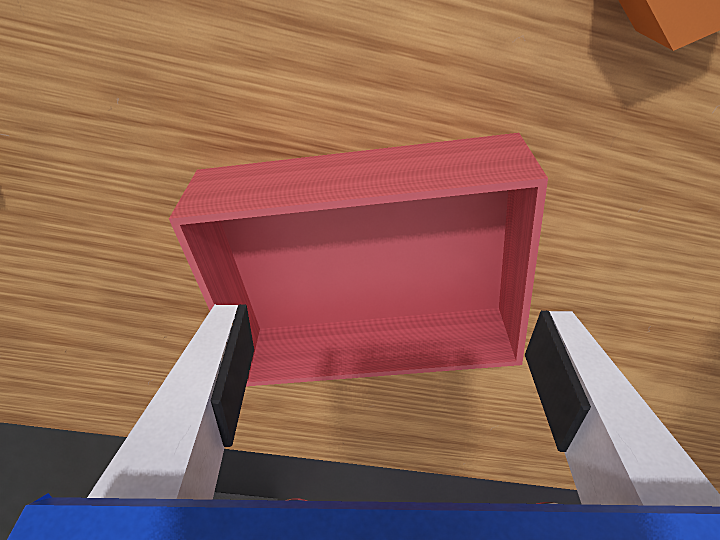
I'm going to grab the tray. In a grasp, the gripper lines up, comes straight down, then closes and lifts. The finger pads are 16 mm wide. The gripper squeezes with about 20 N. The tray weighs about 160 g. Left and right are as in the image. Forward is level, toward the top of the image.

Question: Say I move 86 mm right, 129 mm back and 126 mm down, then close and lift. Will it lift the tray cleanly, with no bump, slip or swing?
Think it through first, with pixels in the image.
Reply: Open fingertips: (454, 326) and (566, 328)
Their height above the table: 34 mm
Way in: clear.
The fingers overlap it by 17 mm from their tips.
Width at the pads: 5 mm
Once gripped, the pads press on it head-on.
Weight: about 160 g
Center of mass: (367, 263), 99 mm horizontally from the middle of where it's gripped
The pads can hold that.
Answer: Yes

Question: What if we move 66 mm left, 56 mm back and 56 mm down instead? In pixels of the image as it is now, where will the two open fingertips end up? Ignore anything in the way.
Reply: (135, 324) and (305, 327)

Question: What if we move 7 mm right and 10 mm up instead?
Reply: (274, 356) and (573, 362)
